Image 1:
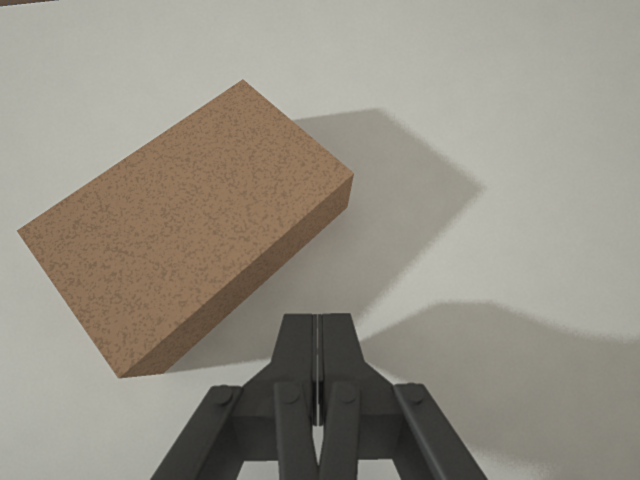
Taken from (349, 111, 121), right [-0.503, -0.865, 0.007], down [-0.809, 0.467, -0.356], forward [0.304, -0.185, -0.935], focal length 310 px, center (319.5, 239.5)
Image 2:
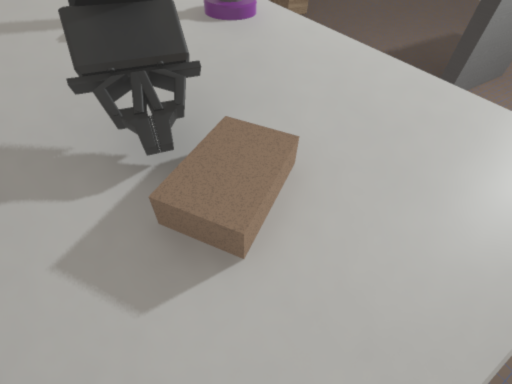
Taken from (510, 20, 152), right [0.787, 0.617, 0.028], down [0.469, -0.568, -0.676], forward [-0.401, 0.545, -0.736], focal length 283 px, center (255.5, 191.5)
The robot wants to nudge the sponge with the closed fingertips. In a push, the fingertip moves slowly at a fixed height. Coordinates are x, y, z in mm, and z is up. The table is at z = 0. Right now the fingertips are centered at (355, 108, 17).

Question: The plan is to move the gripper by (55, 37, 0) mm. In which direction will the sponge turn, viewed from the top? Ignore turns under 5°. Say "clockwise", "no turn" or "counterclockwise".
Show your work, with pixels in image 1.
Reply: The push goes from (317, 336) to (148, 251).
In image 1, it goes mostly left.
The center of mass is at (205, 217). Projected to the push's height, it's at (202, 213).
The push's line passes below the center of mass.
Pushing left, below the center of mass, turns it clockwise.
Answer: clockwise

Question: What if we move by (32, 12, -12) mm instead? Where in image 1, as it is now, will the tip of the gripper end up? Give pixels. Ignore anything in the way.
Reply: (249, 279)
